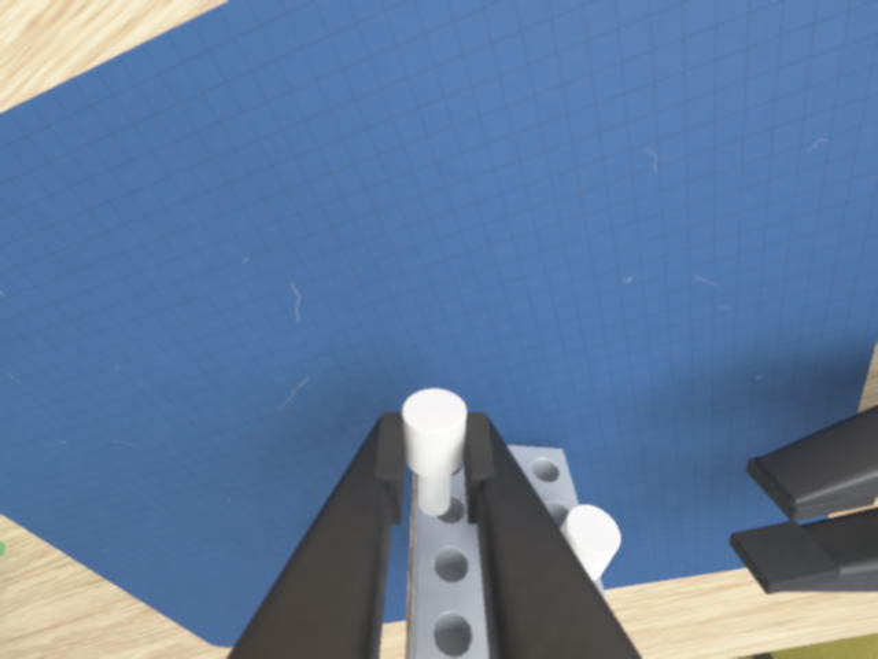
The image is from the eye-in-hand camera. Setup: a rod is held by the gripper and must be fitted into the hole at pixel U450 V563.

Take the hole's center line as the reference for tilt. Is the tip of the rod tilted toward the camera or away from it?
toward

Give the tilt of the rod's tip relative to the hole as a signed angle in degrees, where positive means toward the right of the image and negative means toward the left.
+6°

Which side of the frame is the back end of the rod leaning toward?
Left

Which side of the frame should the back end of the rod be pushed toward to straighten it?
Right

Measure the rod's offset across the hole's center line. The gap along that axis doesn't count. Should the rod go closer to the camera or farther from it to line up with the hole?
Closer

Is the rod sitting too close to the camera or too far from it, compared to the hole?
Too far

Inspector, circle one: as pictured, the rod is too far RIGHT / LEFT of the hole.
Left

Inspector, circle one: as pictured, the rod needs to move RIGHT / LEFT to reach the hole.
Right
